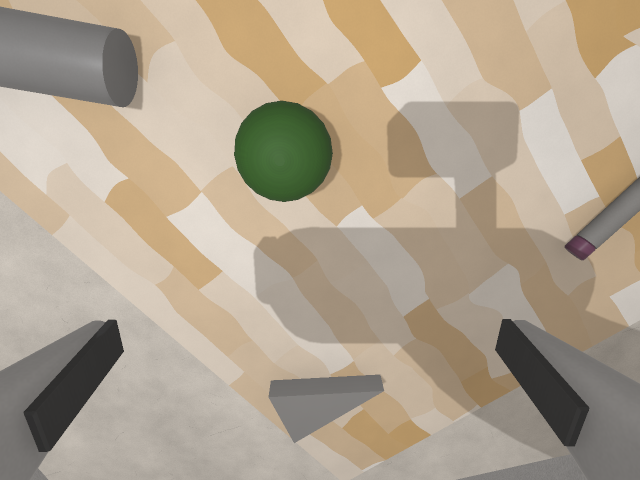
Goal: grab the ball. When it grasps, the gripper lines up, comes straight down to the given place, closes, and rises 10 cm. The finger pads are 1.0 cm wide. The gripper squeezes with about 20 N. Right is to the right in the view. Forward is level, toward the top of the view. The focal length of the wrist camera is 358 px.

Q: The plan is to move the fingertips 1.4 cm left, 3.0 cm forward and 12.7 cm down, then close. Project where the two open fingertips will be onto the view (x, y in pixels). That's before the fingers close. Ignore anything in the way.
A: (196, 150) and (375, 152)

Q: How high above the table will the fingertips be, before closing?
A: 1.7 cm

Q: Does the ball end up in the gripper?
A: Yes.

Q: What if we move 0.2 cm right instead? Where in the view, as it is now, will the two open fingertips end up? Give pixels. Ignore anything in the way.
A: (129, 335) and (505, 333)

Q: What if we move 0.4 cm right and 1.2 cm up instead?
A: (113, 366) and (537, 364)
